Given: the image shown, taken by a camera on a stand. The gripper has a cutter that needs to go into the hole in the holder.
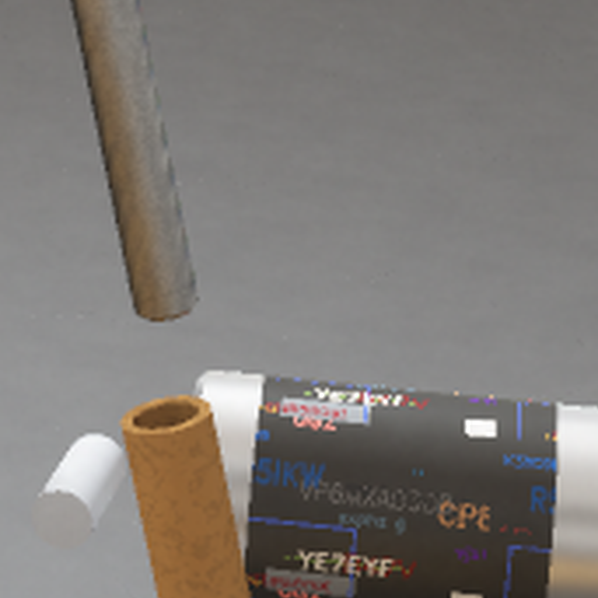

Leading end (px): (167, 311)
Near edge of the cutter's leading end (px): (169, 320)
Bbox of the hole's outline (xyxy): [134, 401, 197, 428]
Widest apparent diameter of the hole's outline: 64 px
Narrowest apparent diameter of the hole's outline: 24 px
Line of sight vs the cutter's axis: 70°
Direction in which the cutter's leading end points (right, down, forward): [0.21, 0.94, 0.27]
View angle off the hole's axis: 68°
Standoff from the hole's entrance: 15.0 mm
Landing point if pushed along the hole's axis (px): (196, 447)
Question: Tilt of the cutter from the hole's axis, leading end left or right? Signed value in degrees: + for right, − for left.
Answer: 0
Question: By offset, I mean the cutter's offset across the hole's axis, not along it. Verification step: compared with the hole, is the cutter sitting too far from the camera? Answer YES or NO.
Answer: NO
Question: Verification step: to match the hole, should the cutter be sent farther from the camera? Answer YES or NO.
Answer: YES
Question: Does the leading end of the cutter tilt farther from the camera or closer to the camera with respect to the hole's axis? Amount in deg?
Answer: 0°
